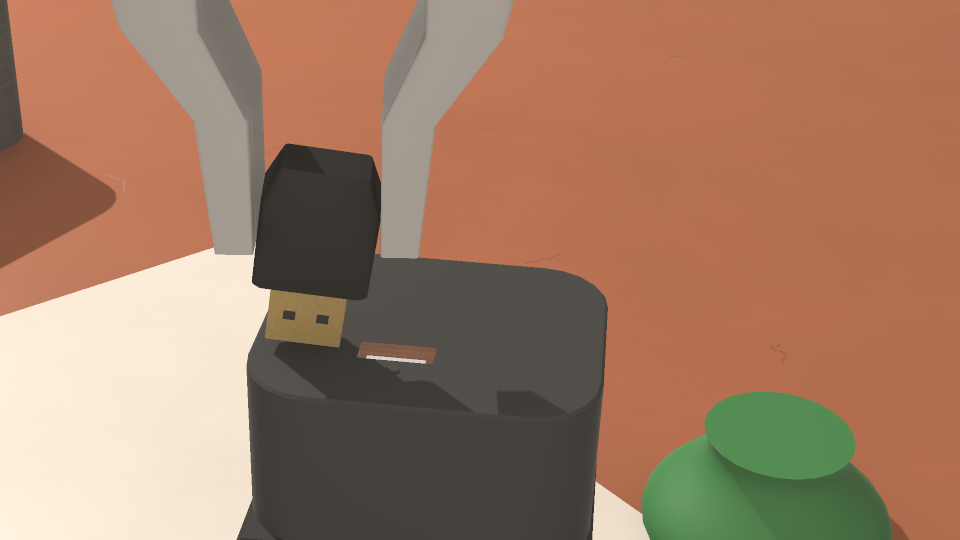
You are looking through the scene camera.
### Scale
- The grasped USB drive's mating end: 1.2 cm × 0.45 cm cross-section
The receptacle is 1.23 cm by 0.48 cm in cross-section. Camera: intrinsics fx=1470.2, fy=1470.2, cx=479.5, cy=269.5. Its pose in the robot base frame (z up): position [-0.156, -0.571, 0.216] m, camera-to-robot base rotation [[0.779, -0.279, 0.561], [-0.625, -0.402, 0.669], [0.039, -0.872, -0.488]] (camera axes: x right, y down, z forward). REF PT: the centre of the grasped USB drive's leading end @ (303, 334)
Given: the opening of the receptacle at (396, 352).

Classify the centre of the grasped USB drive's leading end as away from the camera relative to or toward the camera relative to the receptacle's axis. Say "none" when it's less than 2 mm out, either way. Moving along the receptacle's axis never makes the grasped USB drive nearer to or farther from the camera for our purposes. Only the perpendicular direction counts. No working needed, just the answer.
away
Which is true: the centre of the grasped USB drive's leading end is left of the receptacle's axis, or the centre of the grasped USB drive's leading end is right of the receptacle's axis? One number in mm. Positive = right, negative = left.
-15.1
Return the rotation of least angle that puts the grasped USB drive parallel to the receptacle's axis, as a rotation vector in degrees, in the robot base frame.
[-12, -1, 0]
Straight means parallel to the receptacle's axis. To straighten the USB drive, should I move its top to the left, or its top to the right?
Top to the left
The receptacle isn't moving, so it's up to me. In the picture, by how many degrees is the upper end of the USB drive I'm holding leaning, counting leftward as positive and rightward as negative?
-7°
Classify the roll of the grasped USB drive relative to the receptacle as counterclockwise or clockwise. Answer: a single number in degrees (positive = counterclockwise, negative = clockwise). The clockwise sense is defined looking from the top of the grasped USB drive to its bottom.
8
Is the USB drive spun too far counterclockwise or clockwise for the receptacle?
Counterclockwise
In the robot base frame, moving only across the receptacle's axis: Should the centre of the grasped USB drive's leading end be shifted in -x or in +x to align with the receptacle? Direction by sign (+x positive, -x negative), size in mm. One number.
10.4
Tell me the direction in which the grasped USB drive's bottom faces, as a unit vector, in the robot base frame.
[-0.01, 0.21, -0.98]
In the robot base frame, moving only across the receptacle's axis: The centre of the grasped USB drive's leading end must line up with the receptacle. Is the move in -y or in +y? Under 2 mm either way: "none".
-y
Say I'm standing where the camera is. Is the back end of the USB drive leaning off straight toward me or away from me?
Toward
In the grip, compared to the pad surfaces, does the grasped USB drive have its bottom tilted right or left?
left
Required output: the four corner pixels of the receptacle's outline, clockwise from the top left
(361, 341), (436, 348), (432, 364), (356, 357)
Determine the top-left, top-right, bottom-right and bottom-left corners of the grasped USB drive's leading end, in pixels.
(267, 321), (340, 330), (339, 348), (264, 339)
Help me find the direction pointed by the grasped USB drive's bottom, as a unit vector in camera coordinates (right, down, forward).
[-0.18, 0.77, 0.61]
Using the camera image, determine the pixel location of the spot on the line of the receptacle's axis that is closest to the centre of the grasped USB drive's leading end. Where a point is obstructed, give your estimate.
(397, 346)
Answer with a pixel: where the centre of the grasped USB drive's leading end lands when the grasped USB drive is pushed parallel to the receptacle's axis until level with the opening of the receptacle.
(303, 341)
